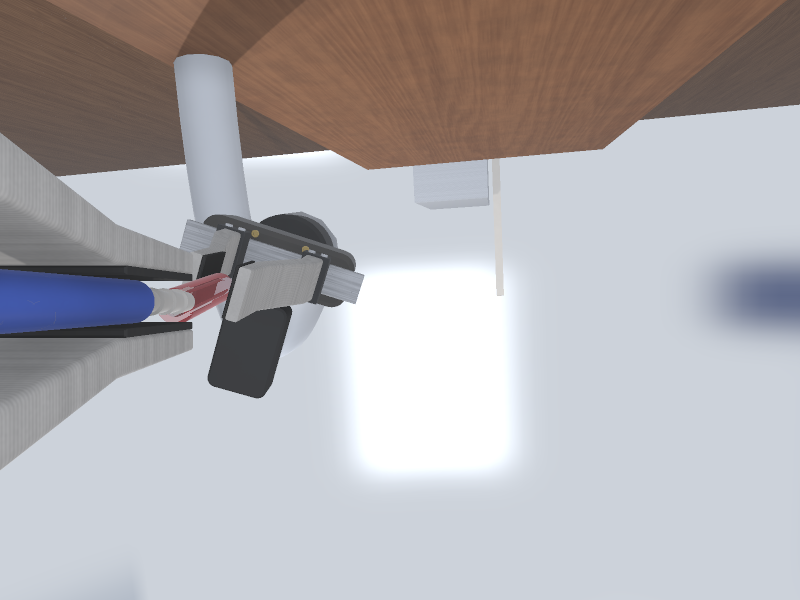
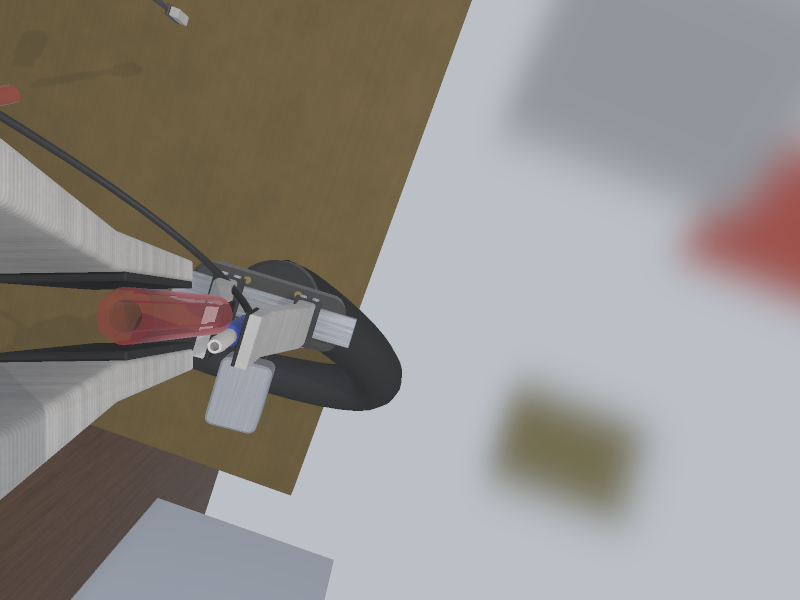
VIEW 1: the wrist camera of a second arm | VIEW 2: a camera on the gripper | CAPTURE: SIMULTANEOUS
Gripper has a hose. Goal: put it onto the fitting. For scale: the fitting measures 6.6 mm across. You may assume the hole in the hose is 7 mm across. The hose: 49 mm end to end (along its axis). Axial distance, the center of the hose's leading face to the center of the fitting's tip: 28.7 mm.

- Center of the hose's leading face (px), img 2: (213, 314)
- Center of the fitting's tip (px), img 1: (185, 301)

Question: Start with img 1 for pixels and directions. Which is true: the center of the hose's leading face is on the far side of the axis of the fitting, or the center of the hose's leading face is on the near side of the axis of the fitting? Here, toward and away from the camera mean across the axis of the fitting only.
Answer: Far side

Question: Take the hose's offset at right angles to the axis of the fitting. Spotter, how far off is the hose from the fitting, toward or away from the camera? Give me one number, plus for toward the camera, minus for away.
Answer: -15.7 mm
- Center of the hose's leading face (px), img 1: (174, 306)

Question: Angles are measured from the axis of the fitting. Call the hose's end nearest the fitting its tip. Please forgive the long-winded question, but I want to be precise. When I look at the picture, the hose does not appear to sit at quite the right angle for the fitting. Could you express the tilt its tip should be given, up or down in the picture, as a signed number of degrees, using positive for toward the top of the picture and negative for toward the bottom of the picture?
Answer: +9°

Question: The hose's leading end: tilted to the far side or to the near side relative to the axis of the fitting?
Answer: Near side
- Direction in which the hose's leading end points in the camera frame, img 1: [0.05, 0.16, -0.99]
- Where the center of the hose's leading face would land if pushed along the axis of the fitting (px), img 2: (231, 306)
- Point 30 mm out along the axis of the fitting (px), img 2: (192, 362)

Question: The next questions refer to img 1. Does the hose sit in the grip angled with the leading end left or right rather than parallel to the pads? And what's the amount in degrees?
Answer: 0°
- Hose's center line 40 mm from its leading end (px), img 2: (147, 315)
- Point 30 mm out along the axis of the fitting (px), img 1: (224, 301)
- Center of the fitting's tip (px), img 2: (214, 346)
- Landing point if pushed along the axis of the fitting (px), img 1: (127, 307)

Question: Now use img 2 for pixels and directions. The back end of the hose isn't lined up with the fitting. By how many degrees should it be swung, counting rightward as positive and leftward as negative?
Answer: +8°

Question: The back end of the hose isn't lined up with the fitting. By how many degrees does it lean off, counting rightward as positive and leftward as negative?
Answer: -8°

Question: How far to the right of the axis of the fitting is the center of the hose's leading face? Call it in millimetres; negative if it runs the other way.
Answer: 6.2
